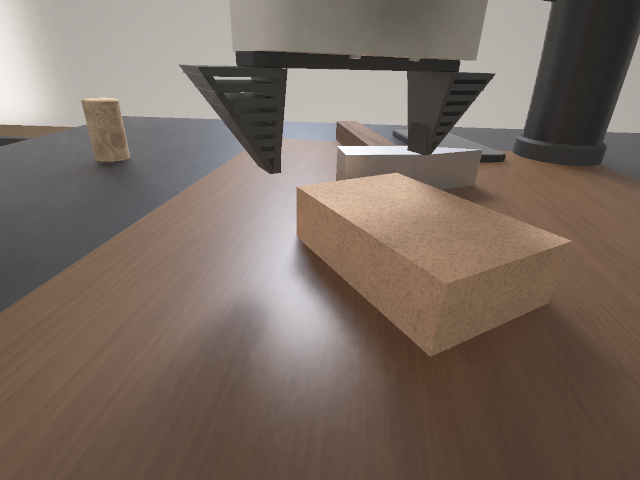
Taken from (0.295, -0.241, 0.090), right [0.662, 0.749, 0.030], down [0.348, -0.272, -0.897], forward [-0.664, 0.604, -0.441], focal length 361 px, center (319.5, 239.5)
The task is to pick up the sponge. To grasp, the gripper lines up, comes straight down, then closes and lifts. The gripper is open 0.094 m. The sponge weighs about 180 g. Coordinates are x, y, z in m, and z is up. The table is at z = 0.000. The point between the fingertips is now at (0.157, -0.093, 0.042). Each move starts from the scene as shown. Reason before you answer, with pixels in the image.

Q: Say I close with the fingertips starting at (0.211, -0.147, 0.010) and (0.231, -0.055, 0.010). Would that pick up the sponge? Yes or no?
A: Open fingertips: (350, 283) and (499, 238)
Their height above the table: 0.010 m
Way in: clear.
The fingers overlap it by 0.020 m from their tips.
Width at the pads: 0.069 m
Once gripped, the pads press on it head-on.
Weight: about 180 g
Center of mass: (408, 238), 0.014 m horizontally from the middle of where it's gripped
The pads can hold that.
Answer: Yes

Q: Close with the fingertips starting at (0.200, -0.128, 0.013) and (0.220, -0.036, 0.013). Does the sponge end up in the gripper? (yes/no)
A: Open fingertips: (363, 251) and (497, 217)
Their height above the table: 0.013 m
Way in: a finger hits the sponge at (356, 213).
Answer: no

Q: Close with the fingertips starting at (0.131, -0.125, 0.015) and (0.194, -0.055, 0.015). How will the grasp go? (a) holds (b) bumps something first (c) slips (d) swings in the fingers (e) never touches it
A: Open fingertips: (279, 204) and (439, 209)
Their height above the table: 0.015 m
Way in: clear.
The fingers overlap it by 0.015 m from their tips.
They meet a corner or a slope.
That's too steep for friction to hold.
Answer: c

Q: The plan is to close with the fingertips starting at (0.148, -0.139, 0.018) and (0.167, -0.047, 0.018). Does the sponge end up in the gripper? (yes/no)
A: Open fingertips: (276, 213) and (409, 189)
Their height above the table: 0.018 m
Way in: clear.
The fingers overlap it by 0.012 m from their tips.
Width at the pads: 0.068 m
Once gripped, the pads press on it head-on.
Weight: about 180 g
Center of mass: (408, 238), 0.050 m horizontally from the middle of where it's gripped
The pads can hold that.
Answer: yes

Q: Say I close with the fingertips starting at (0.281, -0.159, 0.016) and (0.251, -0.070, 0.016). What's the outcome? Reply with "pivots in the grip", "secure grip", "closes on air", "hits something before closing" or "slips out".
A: Open fingertips: (516, 396) and (531, 251)
Their height above the table: 0.016 m
Way in: clear.
The fingers overlap it by 0.014 m from their tips.
They meet a corner or a slope.
That's too steep for friction to hold.
Answer: slips out

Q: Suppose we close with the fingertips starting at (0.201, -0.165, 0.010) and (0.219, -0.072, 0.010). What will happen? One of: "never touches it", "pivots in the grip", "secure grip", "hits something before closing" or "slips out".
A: Open fingertips: (301, 287) and (461, 239)
Their height above the table: 0.010 m
Way in: a finger hits the sponge at (482, 208).
Answer: hits something before closing
